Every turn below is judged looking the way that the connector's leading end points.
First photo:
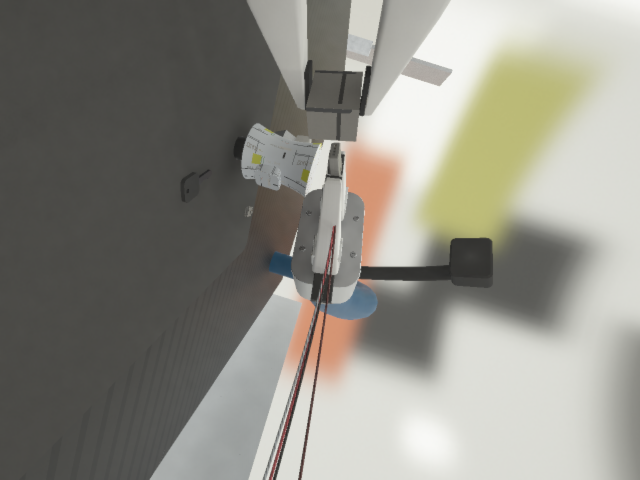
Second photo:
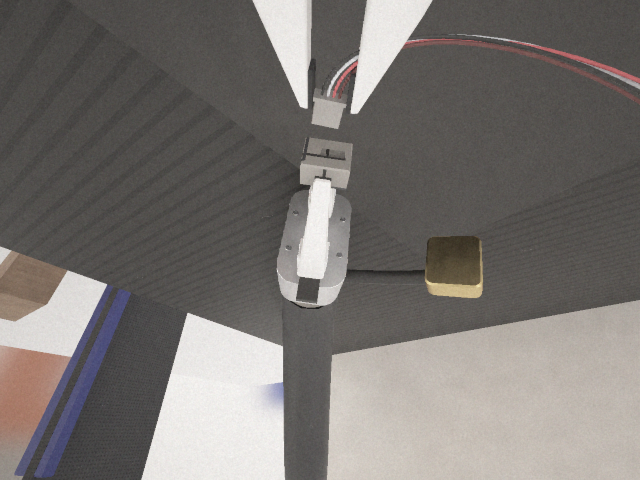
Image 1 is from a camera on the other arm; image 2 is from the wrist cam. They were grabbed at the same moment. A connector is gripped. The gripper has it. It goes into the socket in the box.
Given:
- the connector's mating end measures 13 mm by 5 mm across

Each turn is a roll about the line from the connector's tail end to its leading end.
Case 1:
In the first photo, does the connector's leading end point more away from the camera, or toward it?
Toward
